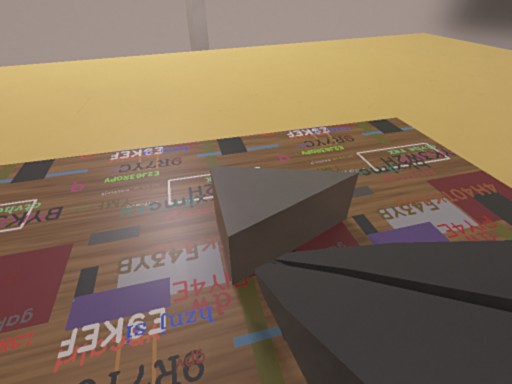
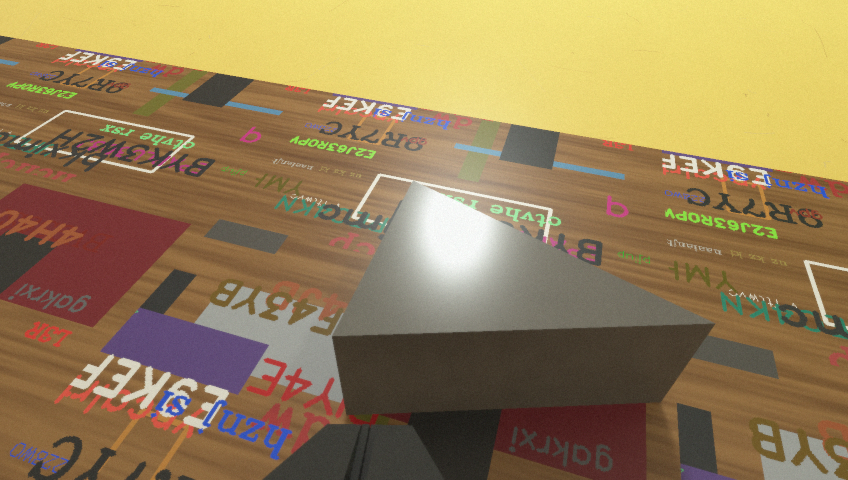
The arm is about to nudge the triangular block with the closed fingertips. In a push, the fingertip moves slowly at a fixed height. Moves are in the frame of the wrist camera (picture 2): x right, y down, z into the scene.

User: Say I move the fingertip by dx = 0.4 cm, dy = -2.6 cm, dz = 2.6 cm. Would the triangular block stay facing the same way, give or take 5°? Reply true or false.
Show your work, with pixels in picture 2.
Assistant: The push goes from (370, 444) to (396, 309).
In picture 2, it goes mostly up.
The center of mass is at (475, 314). Projected to the push's height, it's at (478, 288).
The push's line passes left of the center of mass.
Pushing up, left of the center of mass, turns it clockwise.
Answer: false

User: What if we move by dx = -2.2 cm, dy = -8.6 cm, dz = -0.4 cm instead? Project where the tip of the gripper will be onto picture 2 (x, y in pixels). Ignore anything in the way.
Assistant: (262, 36)

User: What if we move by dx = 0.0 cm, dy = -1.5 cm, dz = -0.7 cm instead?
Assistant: (366, 384)

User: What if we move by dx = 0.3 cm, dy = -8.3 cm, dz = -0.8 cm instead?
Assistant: (382, 44)

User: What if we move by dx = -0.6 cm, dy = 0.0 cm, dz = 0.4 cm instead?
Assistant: (343, 437)
